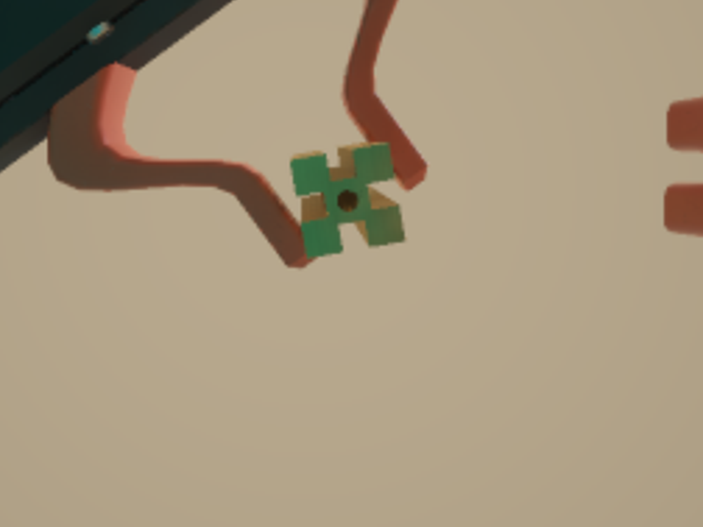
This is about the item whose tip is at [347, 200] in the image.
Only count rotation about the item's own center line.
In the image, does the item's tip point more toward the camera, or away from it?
Toward
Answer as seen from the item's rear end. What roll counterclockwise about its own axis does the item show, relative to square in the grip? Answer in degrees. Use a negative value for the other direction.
26.1
